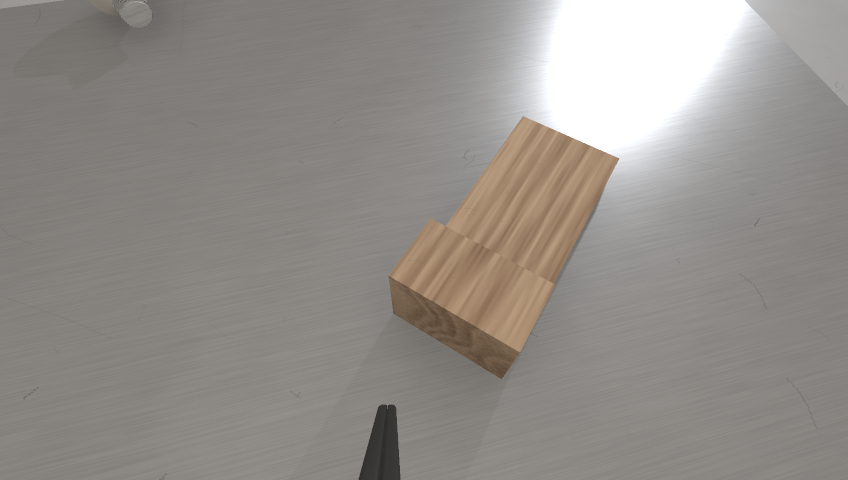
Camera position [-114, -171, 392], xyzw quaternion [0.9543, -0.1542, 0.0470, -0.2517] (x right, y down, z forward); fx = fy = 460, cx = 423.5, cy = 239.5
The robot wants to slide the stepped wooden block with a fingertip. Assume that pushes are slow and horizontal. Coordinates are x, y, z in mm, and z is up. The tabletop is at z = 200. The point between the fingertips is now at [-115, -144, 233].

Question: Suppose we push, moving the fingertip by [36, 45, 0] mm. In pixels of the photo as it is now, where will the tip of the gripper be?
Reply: [444, 265]

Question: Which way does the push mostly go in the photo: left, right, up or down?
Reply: up

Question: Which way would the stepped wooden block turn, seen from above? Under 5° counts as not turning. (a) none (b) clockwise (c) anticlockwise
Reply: b
